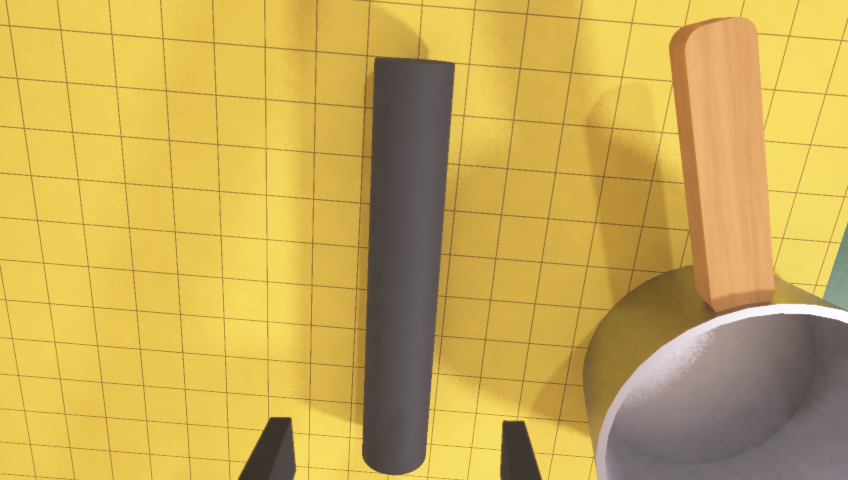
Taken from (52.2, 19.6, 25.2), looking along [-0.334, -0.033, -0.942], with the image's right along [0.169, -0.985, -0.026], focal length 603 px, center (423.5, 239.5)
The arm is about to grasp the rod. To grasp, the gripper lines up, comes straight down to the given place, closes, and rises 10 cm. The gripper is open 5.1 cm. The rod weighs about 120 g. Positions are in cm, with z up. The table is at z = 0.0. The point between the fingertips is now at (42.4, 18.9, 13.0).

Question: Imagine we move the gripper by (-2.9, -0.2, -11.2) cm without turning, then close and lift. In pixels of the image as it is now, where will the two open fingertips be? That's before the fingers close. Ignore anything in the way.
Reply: (351, 332) and (468, 333)

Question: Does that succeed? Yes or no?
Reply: Yes

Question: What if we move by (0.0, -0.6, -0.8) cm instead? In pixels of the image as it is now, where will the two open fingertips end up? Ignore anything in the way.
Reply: (324, 428) and (521, 431)

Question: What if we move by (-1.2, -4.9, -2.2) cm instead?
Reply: (474, 455) and (651, 458)

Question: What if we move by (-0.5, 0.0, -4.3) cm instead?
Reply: (323, 369) and (484, 371)
